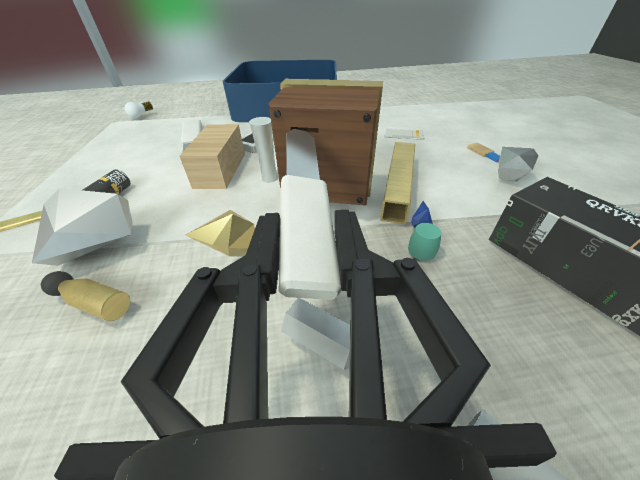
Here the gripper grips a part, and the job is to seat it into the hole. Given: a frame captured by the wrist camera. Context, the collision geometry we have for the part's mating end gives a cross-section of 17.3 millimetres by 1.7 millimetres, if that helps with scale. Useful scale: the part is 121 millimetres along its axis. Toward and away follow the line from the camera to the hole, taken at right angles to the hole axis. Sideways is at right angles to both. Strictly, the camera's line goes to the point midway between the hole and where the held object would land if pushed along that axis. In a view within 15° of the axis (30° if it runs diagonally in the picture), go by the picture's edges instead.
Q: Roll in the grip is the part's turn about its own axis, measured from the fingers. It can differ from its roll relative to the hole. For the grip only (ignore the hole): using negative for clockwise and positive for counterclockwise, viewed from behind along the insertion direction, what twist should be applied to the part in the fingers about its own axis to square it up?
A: 16°
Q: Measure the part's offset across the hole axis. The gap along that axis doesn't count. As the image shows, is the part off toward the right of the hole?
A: No
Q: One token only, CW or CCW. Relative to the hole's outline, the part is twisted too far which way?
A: CW
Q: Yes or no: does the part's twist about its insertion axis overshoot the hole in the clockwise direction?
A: Yes
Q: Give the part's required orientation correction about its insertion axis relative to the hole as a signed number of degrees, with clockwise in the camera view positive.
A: -16°
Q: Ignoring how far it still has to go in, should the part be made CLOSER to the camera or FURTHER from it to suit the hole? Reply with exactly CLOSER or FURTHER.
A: CLOSER
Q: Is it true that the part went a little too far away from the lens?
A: Yes
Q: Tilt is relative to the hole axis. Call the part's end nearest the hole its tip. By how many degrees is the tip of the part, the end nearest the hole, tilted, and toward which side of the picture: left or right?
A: 15° to the left
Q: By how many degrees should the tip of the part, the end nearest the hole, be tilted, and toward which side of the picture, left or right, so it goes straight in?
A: 15° to the right
